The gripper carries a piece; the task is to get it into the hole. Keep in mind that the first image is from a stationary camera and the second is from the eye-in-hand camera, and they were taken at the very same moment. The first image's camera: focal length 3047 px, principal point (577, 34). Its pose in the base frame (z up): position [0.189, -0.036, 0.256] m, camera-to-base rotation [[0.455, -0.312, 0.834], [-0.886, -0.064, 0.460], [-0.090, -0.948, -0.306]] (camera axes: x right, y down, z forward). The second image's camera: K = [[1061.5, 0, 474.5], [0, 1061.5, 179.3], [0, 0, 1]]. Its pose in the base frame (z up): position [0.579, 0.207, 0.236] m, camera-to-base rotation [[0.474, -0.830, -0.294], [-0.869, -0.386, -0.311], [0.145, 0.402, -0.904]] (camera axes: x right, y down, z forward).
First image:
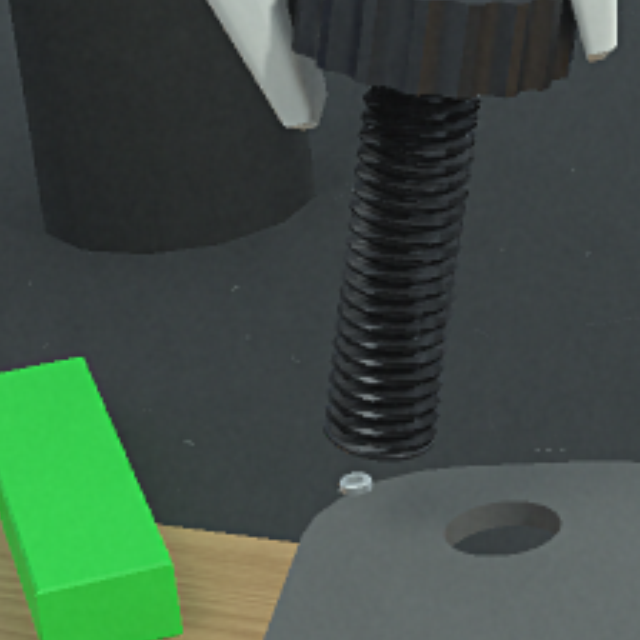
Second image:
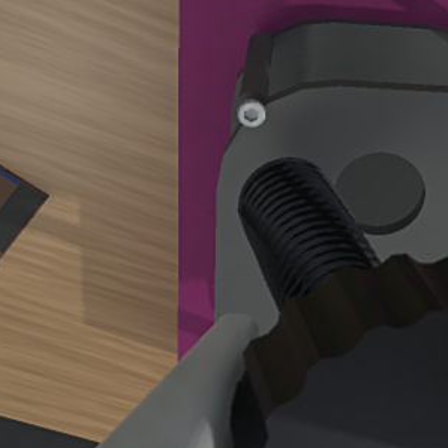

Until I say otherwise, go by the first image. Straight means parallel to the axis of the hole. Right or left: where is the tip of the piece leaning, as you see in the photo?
left
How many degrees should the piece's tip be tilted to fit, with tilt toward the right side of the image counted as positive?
13°
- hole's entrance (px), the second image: (379, 194)
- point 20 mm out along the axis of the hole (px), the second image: (387, 246)
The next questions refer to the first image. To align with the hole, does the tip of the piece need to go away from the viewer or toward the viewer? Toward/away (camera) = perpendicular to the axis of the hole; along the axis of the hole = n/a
toward
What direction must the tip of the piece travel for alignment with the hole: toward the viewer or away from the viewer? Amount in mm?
7 mm toward
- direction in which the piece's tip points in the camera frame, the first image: [-0.13, 0.94, 0.31]
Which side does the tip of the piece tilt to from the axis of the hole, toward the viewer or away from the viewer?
away
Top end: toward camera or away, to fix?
away
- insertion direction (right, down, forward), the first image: [0.09, 0.95, 0.31]
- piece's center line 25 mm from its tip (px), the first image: (400, 271)
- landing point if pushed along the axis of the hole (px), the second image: (286, 169)
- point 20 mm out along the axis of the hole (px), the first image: (488, 396)
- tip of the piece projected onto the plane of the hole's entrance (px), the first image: (389, 519)
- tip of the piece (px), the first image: (379, 437)
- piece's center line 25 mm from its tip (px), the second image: (322, 271)
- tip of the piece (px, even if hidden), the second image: (285, 200)
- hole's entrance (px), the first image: (502, 528)
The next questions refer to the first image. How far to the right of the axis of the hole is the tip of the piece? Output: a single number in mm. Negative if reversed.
-16
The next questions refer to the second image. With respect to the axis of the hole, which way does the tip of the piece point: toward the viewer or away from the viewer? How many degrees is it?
1° toward
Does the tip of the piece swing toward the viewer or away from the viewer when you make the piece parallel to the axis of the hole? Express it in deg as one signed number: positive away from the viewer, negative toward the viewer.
1
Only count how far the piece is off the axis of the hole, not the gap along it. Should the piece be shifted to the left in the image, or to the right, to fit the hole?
It should be shifted to the right.
